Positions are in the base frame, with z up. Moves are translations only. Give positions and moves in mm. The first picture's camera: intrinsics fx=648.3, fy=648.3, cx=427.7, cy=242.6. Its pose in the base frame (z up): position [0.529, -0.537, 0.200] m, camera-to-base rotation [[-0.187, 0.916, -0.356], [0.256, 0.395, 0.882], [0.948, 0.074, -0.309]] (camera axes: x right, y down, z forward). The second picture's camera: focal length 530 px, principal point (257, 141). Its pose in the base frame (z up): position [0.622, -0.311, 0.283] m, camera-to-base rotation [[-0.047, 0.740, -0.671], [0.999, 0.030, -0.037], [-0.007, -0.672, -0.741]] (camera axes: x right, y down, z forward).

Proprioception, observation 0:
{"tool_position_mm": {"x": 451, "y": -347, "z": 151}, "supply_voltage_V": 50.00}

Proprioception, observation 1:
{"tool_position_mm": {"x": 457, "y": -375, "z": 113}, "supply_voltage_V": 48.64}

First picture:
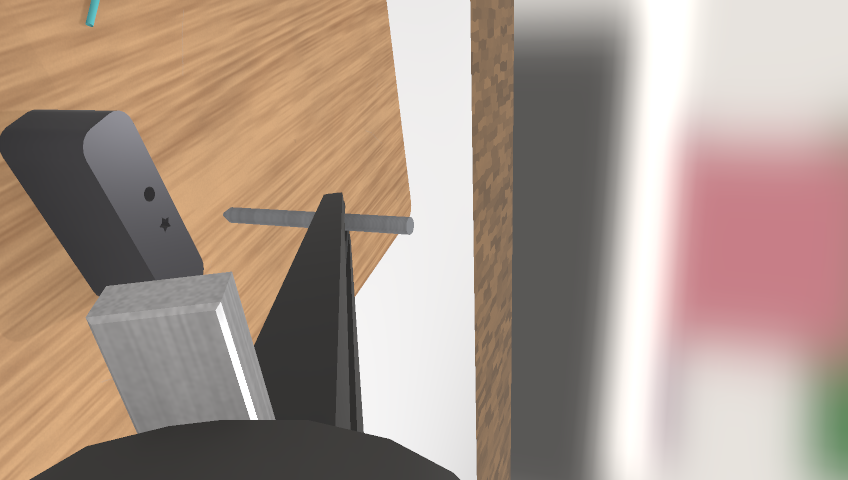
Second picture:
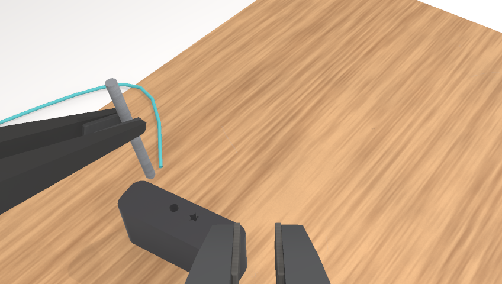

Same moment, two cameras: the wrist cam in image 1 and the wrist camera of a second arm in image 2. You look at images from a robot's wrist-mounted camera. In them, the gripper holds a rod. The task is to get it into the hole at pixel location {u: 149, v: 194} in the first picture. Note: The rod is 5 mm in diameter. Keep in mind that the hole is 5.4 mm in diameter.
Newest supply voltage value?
48.64 V
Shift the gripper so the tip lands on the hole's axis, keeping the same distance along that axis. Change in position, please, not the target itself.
{"x": -8, "y": 5, "z": 0}
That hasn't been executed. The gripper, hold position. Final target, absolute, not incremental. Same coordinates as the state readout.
{"x": 457, "y": -375, "z": 113}
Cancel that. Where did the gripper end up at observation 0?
{"x": 451, "y": -347, "z": 151}
